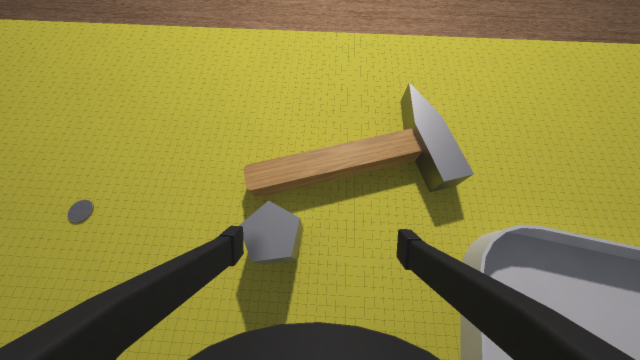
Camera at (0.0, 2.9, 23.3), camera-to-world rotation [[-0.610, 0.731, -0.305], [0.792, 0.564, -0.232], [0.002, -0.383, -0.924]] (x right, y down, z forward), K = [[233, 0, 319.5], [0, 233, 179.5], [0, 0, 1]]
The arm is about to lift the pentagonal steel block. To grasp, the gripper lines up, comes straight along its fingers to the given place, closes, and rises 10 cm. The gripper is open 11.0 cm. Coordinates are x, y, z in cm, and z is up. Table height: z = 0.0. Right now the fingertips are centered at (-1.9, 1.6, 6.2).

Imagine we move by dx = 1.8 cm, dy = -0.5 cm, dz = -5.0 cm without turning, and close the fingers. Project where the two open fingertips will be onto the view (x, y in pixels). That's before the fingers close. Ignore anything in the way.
(242, 261) and (364, 264)

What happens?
A finger catches its edge, and pushes it aside.
